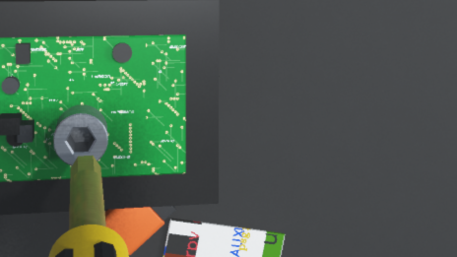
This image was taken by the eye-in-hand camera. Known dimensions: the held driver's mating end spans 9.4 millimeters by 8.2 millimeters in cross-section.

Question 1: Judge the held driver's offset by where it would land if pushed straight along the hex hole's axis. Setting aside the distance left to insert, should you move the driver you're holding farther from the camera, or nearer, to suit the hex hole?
Nearer
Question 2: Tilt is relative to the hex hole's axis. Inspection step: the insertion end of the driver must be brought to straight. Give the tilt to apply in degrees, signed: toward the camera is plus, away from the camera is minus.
-8°
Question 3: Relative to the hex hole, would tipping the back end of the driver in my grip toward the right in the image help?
No
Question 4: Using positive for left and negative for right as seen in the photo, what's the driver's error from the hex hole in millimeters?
-2.2 mm
